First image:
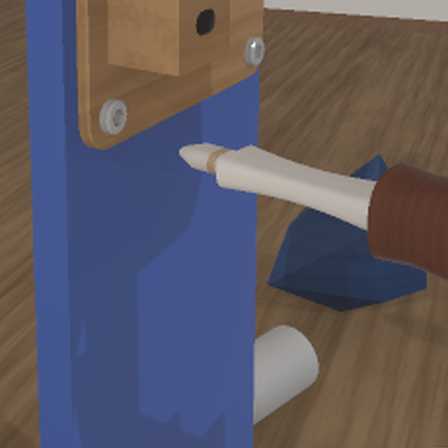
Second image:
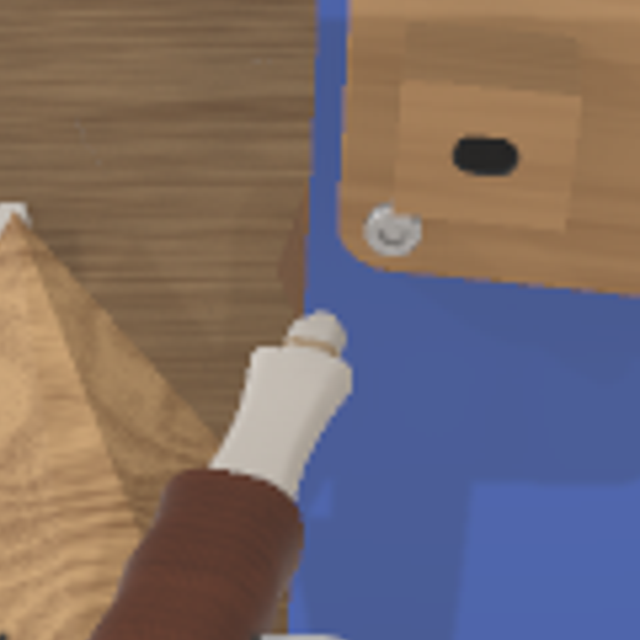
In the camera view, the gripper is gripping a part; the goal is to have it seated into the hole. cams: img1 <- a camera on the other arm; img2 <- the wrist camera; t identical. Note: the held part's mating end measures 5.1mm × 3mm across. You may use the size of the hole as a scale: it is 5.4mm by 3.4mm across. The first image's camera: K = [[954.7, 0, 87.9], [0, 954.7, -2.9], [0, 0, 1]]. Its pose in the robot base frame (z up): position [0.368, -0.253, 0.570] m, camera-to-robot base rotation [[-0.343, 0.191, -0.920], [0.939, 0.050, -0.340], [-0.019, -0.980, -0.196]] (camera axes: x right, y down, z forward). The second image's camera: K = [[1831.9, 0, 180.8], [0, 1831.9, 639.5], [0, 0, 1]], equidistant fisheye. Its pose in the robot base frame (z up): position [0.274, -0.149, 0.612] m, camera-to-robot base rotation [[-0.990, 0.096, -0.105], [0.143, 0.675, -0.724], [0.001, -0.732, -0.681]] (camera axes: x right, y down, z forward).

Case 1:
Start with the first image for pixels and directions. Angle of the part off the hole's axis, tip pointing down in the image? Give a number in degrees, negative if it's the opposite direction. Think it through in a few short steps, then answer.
Tip at [184, 150]
30 mm back along its center line: [375, 205]
If it were straight, that would be at [391, 197]
The difference has a component of 7.9 px down in the image
At about 8.19 px/mm, that's 7.9 / 8.19 = 1.0 mm
Its rear end leans asin(1.0 / 30) = 2° that way, so its tip points up in the image
Answer: -2
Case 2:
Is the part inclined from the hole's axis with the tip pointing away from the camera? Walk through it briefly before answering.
Tip at [184, 150]
30 mm back along its center line: [375, 205]
If it were straight, that would be at [391, 197]
The difference has a component of 11.4 px toward the camera
At about 2.6 px/mm, that's 11.4 / 2.6 = 4.4 mm
Its rear end leans asin(4.4 / 30) = 8° that way, so its tip points away from the camera
Answer: Yes
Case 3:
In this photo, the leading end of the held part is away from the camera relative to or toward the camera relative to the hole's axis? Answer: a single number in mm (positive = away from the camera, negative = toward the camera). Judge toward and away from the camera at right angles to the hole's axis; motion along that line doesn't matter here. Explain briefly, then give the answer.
The first image: tip at [184, 150], hole at [205, 22]
The second image: tip at [325, 318], hole at [485, 156]
Let g be the gap along the axis, d the offset away from the first image's camera, and s the offset downward in the first image
s ≈ 19.3 mm
In the first image it looks -0.7 mm out along the axis: 0.88 g + 0.48 d - 0.04 s = -0.7
In the second image it looks -14.2 mm across the axis (right is positive): 0.92 d - 0.4 s = -14.2
Solving: g = 3.9 mm, d = -7.0 mm
Answer: -7.0
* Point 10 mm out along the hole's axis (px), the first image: [265, 30]
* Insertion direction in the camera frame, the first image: [-0.80, -0.10, 0.59]
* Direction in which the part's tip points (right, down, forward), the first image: [-0.71, -0.11, 0.70]
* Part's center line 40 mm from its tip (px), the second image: [202, 592]
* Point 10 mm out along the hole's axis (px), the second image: [484, 211]
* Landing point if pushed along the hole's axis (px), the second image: [329, 296]
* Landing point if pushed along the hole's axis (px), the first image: [161, 145]
